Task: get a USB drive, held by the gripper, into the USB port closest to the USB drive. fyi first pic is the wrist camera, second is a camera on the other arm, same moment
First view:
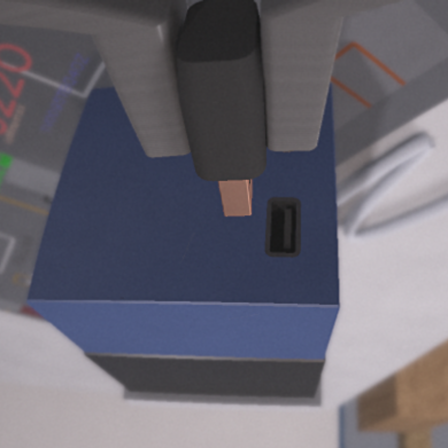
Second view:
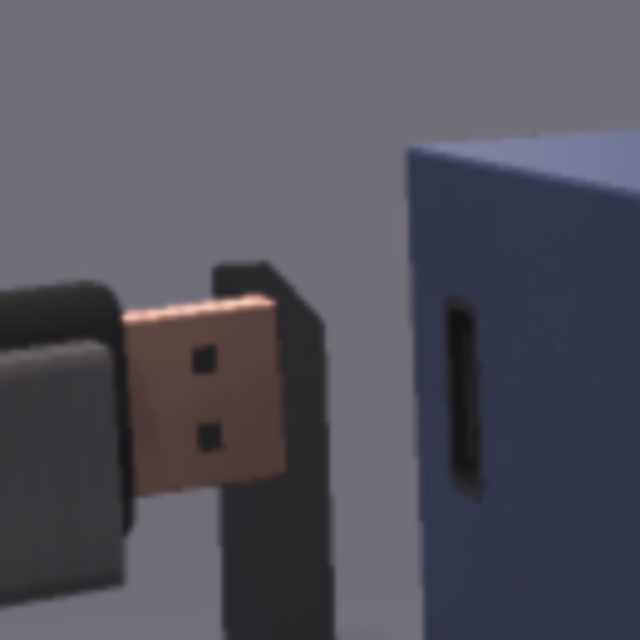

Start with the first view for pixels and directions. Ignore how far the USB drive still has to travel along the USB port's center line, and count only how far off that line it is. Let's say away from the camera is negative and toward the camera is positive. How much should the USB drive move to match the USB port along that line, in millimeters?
-2.8 mm
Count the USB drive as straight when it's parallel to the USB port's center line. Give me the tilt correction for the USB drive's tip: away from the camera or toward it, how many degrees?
Away from the camera, 2°
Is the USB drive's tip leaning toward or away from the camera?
It's leaning toward the camera.
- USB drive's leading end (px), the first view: (239, 188)
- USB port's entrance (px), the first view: (283, 226)
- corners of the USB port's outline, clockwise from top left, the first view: (271, 200), (296, 201), (295, 253), (269, 252)
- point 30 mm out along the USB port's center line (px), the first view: (285, 123)
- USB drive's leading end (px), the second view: (273, 384)
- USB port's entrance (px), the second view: (463, 395)
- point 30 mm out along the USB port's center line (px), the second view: (76, 436)
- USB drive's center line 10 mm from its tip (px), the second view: (139, 403)
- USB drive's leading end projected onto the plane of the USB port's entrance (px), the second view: (498, 362)
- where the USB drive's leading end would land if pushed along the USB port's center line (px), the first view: (245, 239)
